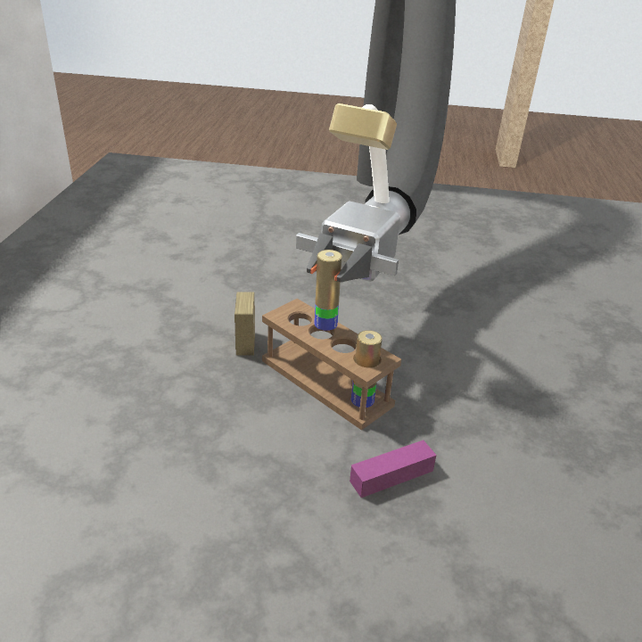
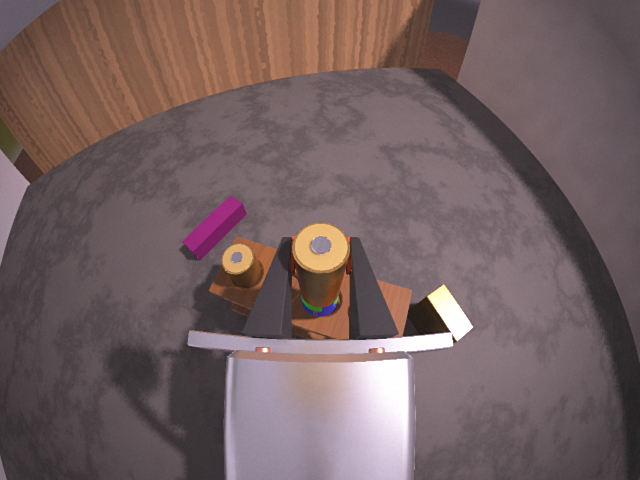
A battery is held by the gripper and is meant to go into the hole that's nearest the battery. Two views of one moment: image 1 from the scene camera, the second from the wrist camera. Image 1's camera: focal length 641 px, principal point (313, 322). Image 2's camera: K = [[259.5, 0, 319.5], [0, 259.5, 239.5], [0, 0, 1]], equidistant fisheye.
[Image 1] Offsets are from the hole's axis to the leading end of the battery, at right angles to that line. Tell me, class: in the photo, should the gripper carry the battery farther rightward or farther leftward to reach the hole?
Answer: It should carry it farther leftward.

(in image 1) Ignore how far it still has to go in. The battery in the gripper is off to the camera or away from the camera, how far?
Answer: Away from the camera, 1.5 mm.
